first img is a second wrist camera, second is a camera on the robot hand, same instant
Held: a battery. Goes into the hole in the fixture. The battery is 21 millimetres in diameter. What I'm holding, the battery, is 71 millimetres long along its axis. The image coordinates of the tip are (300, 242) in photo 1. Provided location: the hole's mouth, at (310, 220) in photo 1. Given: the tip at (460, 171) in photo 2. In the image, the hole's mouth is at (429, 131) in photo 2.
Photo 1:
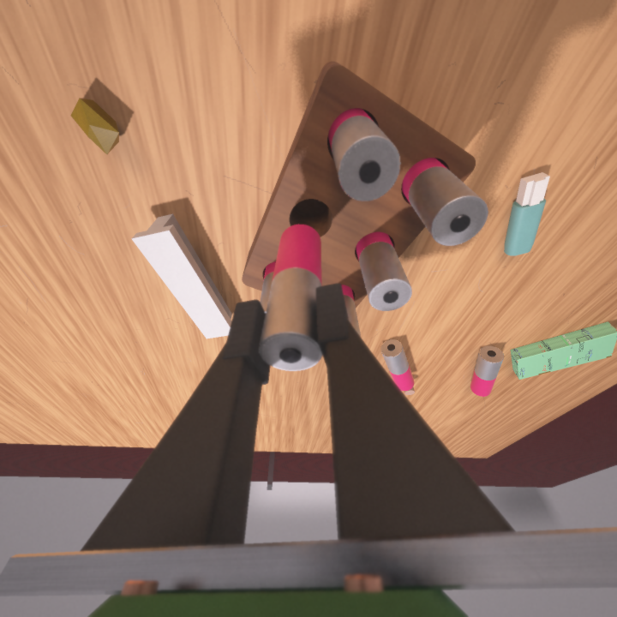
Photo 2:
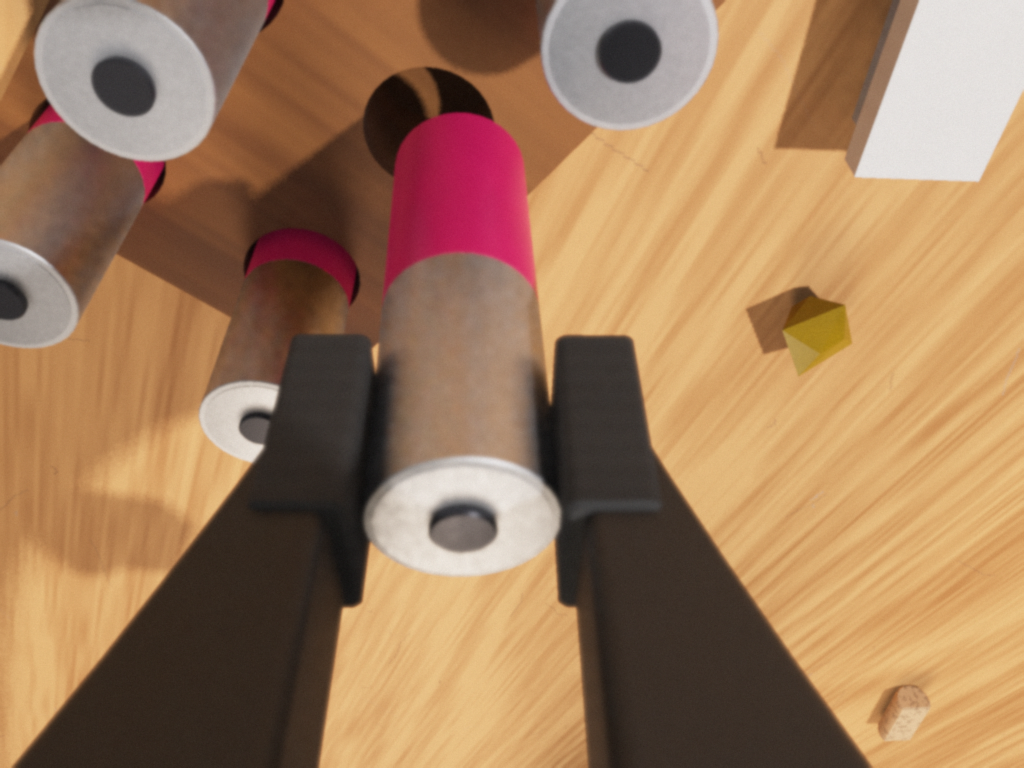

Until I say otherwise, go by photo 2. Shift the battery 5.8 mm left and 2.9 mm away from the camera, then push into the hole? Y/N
No. Tilt the battery's rear end 2° left, pivoting on its tip. Then make that move, and guide it straight in.
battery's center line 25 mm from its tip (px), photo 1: (298, 272)
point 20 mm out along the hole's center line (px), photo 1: (311, 238)
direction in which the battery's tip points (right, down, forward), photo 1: [0.03, -0.69, 0.72]
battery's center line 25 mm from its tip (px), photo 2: (460, 264)
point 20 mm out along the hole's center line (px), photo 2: (422, 190)
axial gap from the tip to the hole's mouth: 17.7 mm
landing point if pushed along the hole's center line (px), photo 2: (463, 120)
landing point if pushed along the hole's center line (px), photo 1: (301, 226)
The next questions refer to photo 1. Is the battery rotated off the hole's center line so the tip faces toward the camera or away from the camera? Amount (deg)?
0°
